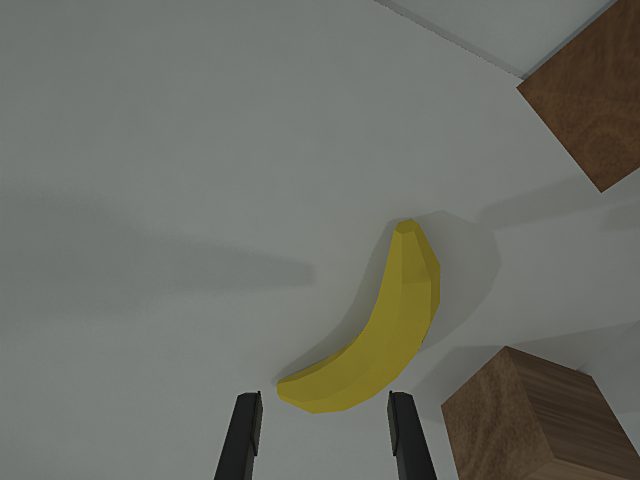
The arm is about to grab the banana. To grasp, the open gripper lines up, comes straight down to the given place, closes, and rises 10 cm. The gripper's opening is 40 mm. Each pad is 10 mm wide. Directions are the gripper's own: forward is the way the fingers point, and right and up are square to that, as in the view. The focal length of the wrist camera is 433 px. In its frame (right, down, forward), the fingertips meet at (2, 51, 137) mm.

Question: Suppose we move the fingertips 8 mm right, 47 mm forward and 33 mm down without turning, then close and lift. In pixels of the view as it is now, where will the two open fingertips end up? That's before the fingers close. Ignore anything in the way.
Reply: (297, 352) and (387, 352)

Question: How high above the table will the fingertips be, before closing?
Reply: 11 mm

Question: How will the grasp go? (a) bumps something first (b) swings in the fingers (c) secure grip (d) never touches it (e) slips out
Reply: a
